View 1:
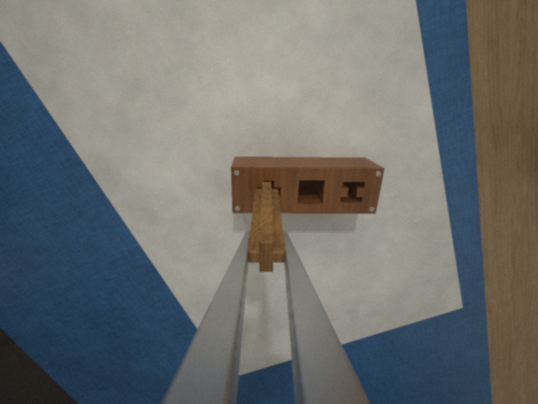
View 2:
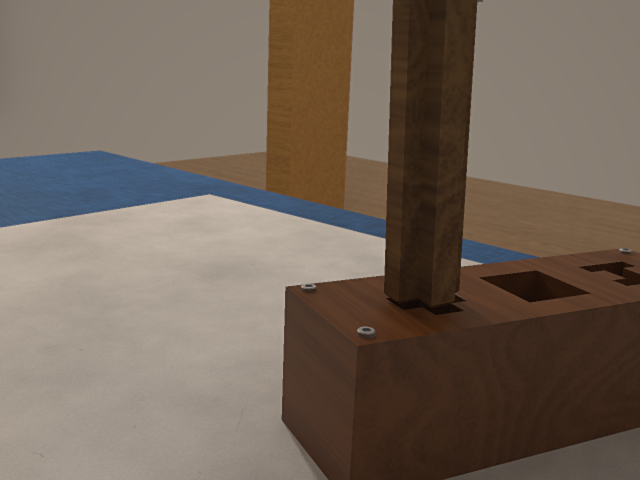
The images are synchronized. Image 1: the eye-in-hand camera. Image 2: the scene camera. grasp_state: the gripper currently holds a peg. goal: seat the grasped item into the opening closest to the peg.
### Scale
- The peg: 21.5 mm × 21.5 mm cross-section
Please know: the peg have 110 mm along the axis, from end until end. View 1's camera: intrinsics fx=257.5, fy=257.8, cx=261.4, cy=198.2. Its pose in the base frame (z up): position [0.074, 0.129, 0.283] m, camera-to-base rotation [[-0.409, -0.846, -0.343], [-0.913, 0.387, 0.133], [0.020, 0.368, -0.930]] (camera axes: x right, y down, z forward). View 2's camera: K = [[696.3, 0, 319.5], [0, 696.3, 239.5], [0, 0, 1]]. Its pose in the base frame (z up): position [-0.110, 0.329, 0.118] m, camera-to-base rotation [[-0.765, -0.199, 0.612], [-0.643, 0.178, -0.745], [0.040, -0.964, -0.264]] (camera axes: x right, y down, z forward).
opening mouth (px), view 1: (268, 192)
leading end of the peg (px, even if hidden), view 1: (266, 192)
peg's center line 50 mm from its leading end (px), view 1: (266, 214)
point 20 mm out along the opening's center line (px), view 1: (269, 199)
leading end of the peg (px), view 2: (421, 295)
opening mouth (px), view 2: (427, 299)
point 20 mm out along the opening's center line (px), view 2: (433, 235)
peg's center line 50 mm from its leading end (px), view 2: (429, 128)
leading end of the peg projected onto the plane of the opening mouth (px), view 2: (421, 300)
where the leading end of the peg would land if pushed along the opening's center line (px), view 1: (266, 191)

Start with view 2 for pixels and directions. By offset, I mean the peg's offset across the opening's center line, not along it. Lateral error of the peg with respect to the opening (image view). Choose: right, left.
Left

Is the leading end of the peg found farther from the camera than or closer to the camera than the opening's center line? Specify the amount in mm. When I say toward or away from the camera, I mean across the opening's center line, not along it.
closer, 1.2 mm

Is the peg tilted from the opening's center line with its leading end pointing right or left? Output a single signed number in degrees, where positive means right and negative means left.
+2

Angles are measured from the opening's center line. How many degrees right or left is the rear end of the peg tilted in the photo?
2° left.

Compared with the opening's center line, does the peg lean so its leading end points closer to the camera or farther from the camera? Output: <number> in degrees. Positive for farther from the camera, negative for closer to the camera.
+1

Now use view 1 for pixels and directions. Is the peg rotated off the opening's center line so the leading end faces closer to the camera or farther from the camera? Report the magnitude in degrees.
0°

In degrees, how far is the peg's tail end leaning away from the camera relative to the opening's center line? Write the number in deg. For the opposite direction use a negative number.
0
